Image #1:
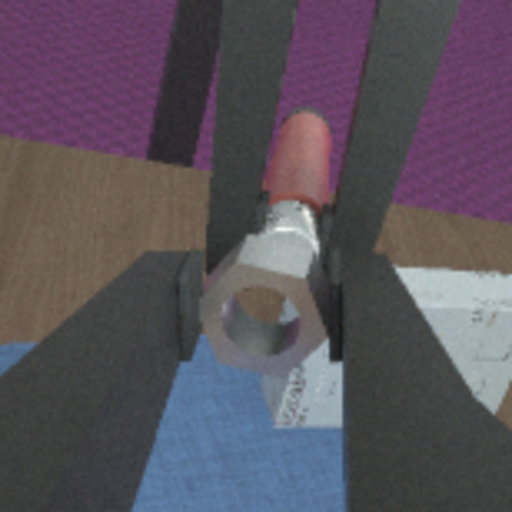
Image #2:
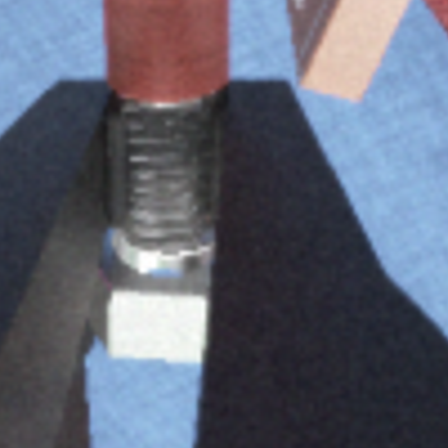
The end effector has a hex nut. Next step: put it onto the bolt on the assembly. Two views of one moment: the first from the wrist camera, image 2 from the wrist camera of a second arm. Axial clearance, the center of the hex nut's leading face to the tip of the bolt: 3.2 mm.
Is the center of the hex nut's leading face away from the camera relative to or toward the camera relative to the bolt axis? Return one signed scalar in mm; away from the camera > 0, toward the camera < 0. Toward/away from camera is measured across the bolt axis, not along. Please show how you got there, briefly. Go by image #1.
Image #1: leading end at [272, 290], bolt at [285, 260]
Image #2: leading end at [165, 239], bolt at [172, 234]
Let g be the gap along the axis, d the offset away from image #1's camera, and s the offset to the right in image #1
s ≈ -1.4 mm
In image #1 it looks 5.3 mm out along the axis: 0.31 g + 0.95 d + 0.01 s = 5.3
In image #2 it looks 0.6 mm out along the axis: 0.88 g - 0.47 d + 0.05 s = 0.6
Solving: g = 3.2 mm, d = 4.6 mm
=> +4.6

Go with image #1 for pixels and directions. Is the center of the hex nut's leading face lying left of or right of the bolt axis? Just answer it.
left

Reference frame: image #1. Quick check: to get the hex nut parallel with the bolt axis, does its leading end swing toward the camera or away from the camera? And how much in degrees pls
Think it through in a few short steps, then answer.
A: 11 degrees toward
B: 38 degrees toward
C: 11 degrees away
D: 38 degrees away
Leading end at [272, 290]
10 mm back along its center line: [260, 321]
If it were straight, that would be at [268, 311]
The difference has a component of 11.3 px away from the camera
At about 5.92 px/mm, that's 11.3 / 5.92 = 1.9 mm
Its tail end leans asin(1.9 / 10) = 11° that way, so its leading end points toward the camera
=> C

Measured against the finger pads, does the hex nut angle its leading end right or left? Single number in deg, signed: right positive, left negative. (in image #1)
+7
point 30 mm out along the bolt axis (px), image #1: [275, 324]
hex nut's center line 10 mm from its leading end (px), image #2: [161, 301]
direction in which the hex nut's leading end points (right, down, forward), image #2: [0.08, -0.87, -0.48]
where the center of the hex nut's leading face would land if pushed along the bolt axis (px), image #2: [164, 216]
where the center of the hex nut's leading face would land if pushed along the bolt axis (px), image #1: [273, 284]
